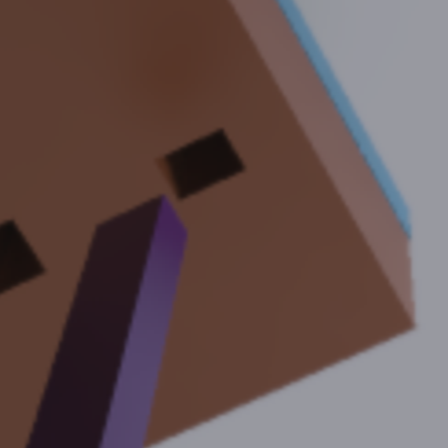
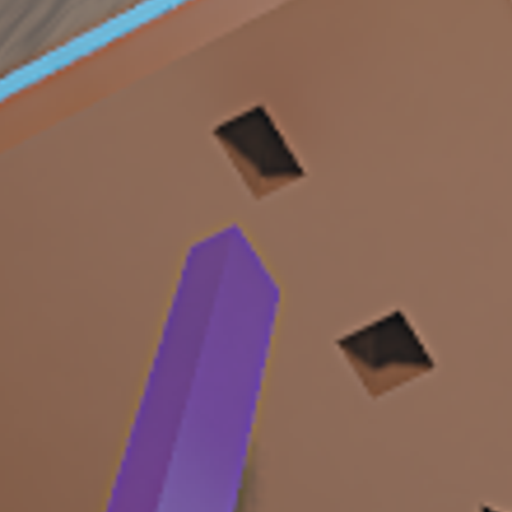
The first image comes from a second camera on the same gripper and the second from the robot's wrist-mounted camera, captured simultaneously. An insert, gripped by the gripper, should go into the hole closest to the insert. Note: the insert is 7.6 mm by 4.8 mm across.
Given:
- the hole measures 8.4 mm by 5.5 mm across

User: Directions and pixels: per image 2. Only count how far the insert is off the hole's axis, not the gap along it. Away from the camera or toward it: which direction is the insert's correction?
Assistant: Toward the camera.
